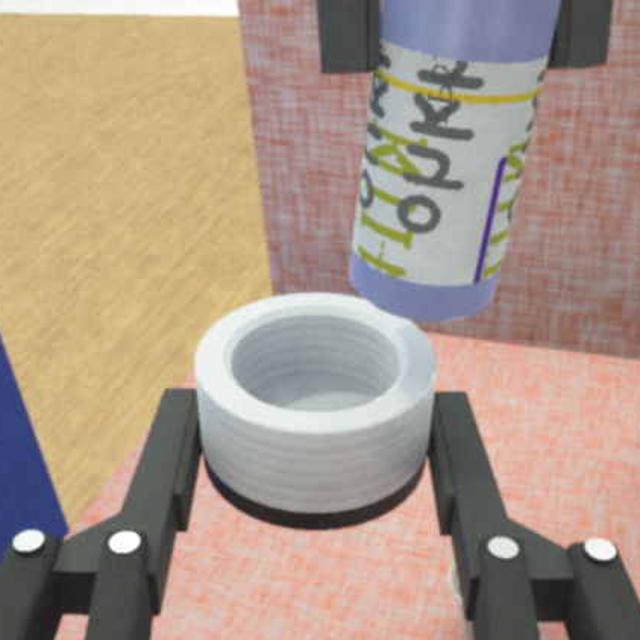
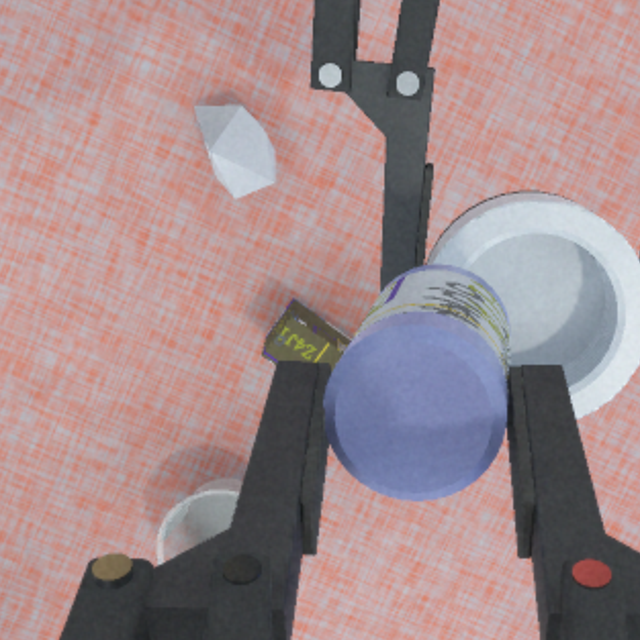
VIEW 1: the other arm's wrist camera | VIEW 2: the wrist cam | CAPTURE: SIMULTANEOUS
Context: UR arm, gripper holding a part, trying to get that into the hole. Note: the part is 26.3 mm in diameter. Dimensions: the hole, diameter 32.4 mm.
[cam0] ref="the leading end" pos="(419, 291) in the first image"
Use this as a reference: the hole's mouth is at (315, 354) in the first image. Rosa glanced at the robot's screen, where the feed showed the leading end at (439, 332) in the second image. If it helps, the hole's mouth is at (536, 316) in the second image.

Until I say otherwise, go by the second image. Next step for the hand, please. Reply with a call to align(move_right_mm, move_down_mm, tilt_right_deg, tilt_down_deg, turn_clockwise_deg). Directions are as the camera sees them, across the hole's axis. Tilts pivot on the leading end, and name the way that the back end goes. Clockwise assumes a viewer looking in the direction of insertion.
align(18.9, -0.7, 4, -2, 0)
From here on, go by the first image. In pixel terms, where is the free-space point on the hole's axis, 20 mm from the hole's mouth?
(317, 260)
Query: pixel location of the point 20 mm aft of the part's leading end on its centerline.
(437, 187)
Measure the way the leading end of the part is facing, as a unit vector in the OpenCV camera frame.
[-0.08, 0.82, 0.57]
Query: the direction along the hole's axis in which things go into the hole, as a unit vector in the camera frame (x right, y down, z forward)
[0.00, 0.80, 0.60]
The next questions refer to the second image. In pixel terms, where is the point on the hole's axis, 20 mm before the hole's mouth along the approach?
(546, 336)
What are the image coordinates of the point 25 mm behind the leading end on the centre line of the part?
(429, 365)
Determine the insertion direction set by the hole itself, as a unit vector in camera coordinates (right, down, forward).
[0.01, -0.22, 0.98]
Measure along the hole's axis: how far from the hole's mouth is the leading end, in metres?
0.0125 m
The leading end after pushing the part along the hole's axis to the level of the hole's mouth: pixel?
(438, 320)
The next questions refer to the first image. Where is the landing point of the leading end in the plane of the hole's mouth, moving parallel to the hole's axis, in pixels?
(414, 347)
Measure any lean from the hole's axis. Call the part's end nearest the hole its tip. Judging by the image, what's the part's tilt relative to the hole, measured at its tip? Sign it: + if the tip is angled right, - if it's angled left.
-4°
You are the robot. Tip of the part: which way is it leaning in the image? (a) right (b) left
b
